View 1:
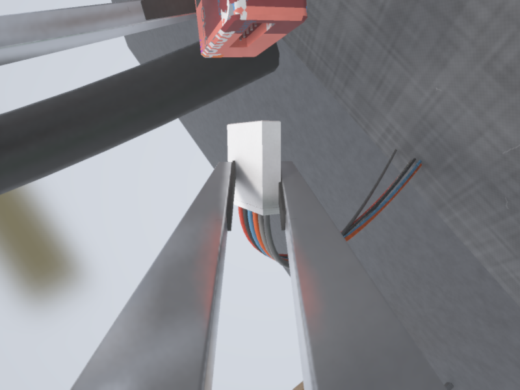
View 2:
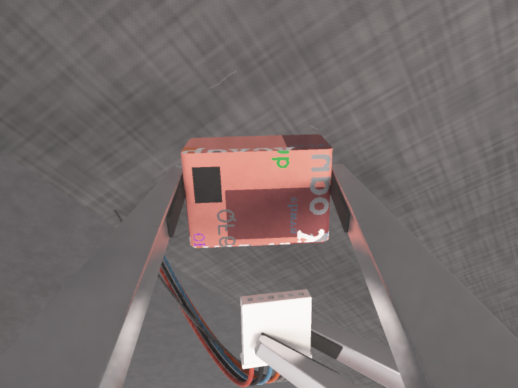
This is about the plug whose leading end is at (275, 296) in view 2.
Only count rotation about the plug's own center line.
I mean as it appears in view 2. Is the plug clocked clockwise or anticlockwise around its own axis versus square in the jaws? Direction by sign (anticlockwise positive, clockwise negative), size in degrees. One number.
26

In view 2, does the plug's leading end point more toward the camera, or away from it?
Toward

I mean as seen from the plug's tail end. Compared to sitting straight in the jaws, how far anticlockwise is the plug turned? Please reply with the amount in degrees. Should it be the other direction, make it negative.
-26
